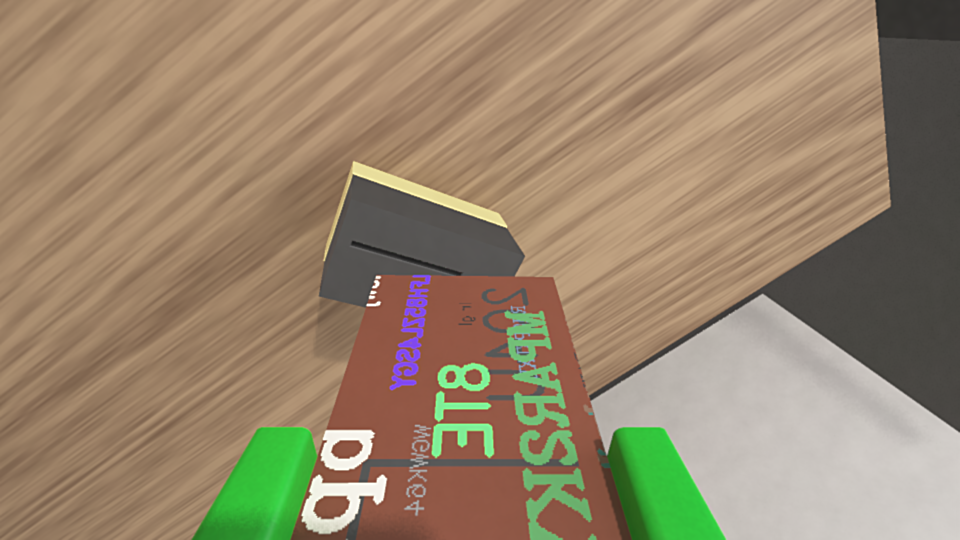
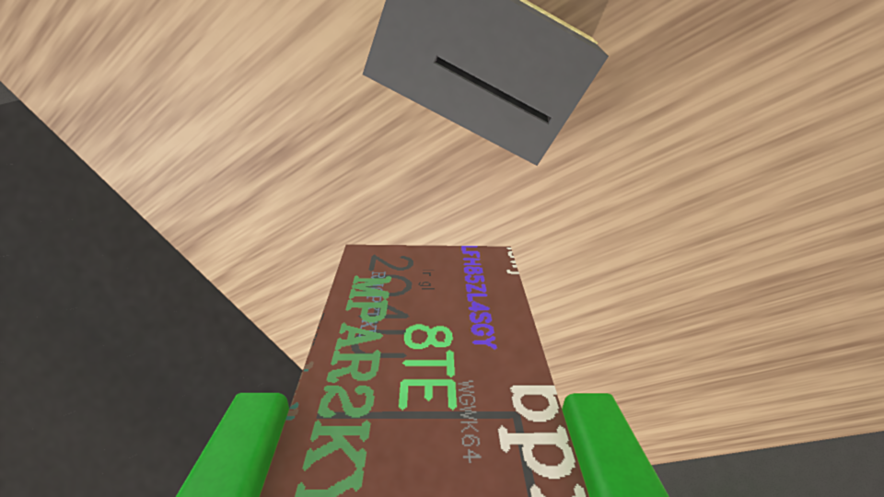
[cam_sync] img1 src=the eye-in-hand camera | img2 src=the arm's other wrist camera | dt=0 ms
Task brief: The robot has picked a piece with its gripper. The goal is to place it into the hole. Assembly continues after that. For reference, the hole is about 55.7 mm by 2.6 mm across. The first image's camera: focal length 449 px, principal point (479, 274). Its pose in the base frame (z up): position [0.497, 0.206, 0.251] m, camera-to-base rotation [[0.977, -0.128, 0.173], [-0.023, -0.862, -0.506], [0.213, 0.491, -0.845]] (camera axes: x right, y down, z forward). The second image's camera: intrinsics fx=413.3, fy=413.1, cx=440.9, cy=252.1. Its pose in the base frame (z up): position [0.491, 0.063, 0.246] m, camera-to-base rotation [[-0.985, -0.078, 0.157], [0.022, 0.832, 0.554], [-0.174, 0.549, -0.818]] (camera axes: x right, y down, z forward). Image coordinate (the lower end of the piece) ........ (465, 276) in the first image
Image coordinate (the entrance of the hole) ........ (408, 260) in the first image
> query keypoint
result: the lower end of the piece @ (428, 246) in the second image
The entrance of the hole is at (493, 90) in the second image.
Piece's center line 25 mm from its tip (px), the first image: (464, 328)
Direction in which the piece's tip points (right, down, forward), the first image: [-0.02, -0.53, 0.85]
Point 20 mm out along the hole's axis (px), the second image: (490, 102)
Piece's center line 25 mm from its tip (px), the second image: (428, 292)
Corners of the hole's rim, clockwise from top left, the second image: (437, 56), (551, 118), (548, 123), (434, 62)
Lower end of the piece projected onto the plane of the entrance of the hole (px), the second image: (460, 160)
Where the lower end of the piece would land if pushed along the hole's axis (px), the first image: (433, 193)
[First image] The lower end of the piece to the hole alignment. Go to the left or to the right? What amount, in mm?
18.9 mm left
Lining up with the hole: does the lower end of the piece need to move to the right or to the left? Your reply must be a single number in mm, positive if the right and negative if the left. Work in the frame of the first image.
-18.9
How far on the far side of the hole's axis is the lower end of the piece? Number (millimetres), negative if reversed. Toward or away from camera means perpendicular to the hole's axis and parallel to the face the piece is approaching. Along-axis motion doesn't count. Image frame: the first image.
-30.1
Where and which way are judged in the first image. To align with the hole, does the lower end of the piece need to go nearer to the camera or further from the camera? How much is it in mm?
30.1 mm further
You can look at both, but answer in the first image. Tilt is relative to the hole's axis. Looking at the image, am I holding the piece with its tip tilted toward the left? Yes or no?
No
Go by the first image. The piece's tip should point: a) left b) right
a
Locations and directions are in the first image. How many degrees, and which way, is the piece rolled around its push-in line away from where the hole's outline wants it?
23.4° counterclockwise.
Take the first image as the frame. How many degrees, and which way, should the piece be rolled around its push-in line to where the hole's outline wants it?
23.4° clockwise.
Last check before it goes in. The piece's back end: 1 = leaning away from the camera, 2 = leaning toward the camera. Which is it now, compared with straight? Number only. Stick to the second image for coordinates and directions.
2
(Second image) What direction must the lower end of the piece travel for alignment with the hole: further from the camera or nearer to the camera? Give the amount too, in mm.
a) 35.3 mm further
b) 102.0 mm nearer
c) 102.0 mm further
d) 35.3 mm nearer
d
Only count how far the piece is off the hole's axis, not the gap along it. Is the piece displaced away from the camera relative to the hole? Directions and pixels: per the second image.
Yes
